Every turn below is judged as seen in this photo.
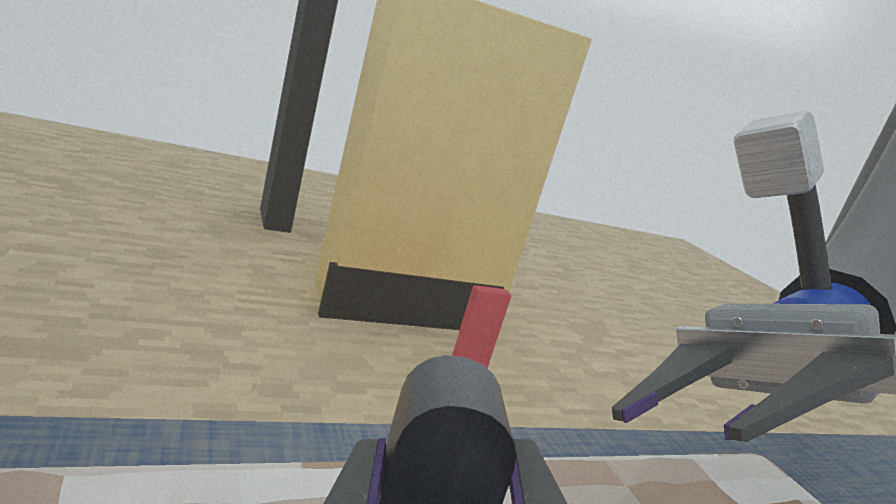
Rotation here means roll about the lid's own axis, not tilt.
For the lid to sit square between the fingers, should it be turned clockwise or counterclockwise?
Counterclockwise
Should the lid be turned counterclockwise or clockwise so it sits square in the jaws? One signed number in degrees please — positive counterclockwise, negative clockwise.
15
